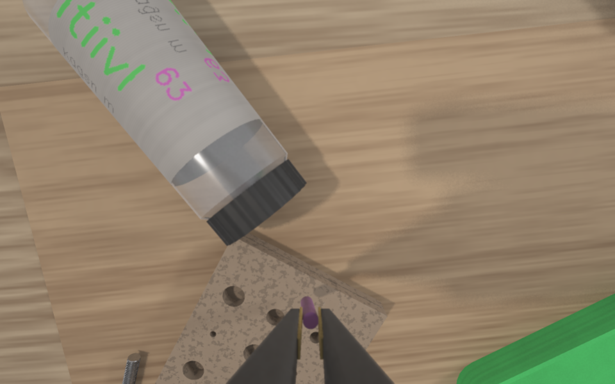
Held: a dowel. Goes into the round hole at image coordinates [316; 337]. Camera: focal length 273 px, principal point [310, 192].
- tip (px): [306, 302]
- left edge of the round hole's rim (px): [309, 337]
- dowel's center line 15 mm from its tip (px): [308, 310]
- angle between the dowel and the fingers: 11.5°
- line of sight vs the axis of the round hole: 36.3°
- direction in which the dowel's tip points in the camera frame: [-0.06, 0.19, 0.98]
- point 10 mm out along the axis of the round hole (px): [316, 352]
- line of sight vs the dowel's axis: 11.2°

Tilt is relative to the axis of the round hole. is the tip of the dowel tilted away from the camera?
yes

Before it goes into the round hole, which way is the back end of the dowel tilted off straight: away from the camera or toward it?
The back end is tilted 19.3° toward the camera.

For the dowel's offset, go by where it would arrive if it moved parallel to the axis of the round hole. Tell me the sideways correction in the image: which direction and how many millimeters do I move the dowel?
Right, 4.0 mm

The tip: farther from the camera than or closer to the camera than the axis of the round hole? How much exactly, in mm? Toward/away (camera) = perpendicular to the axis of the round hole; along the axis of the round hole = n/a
23.5 mm closer

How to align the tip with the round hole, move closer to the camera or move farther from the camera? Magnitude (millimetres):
23.5 mm farther

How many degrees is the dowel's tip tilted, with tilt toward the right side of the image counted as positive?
-3.4°
